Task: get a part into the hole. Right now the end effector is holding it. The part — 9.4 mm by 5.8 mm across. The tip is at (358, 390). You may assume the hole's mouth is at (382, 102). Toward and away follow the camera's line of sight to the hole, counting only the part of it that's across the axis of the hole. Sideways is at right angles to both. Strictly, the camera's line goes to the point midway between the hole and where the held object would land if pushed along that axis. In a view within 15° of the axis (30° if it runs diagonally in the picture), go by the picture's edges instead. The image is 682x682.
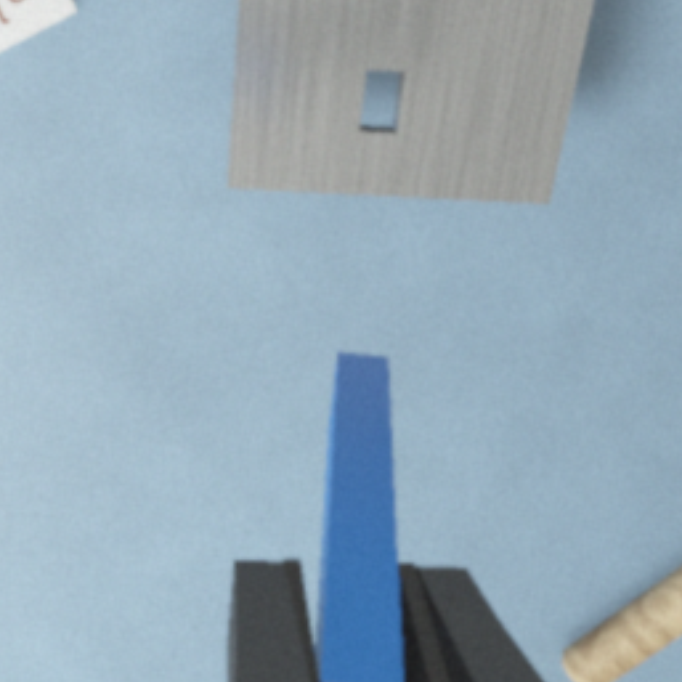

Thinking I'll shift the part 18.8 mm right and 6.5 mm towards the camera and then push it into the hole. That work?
Not yet. Tilt the part's back end 7° right and 4° away from the camera, pivoting on its tip. Then make that move, and slide it straight in.
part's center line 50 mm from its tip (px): (354, 670)
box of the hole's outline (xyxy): [359, 69, 405, 133]
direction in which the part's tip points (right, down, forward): [0.12, -0.51, 0.85]
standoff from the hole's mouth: 80.9 mm
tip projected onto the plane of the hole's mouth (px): (298, 187)
